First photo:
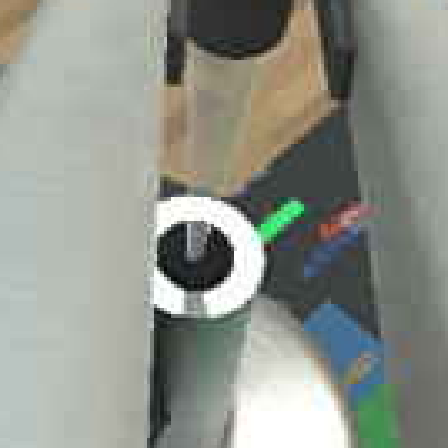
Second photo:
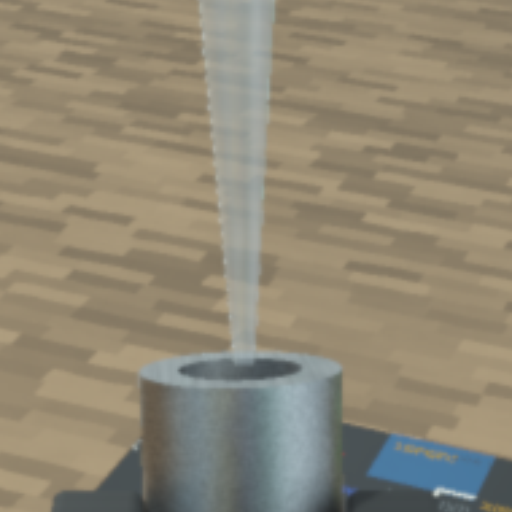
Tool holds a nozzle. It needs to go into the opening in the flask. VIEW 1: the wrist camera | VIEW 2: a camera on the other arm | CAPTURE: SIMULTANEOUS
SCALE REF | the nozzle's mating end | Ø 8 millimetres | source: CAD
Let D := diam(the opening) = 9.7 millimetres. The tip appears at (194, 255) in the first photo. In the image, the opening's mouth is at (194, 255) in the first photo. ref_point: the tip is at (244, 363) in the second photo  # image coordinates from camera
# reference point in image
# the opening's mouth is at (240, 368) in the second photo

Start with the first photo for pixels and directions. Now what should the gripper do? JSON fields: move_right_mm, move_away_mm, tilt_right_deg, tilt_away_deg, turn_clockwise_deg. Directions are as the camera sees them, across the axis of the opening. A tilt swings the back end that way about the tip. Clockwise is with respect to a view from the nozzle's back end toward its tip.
{"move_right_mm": 0.1, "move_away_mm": 0.3, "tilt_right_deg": 0, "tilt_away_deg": 0, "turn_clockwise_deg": 0}
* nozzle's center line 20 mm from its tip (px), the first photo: (209, 160)
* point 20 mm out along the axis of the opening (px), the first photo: (210, 160)
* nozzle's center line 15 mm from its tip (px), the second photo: (240, 167)
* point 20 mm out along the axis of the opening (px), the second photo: (235, 105)
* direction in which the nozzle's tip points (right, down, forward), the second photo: [0.02, 0.98, 0.21]
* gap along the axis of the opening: 0.4 mm
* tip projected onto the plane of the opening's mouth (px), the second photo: (244, 368)
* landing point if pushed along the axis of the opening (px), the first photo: (193, 257)
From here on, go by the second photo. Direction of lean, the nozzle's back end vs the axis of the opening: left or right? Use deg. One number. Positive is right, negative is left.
0.0
